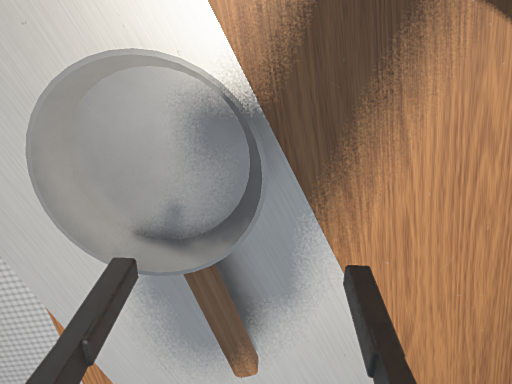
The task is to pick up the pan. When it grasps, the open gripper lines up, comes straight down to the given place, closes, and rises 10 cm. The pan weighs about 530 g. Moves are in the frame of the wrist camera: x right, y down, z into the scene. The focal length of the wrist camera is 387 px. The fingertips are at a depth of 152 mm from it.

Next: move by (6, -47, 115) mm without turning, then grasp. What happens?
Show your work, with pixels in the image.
Open fingertips: (197, 167) and (314, 170)
Their height above the table: 28 mm
Way in: clear.
The fingers overlap it by 7 mm from their tips.
Width at the pads: 5 mm
Once gripped, the pads press on it about 10° from head-on.
Weight: about 530 g
Center of mass: (161, 175), 78 mm horizontally from the middle of where it's gripped
That's more twist than the pads can resist.
Answer: It swings in the fingers, since they grip too far from its center of mass.
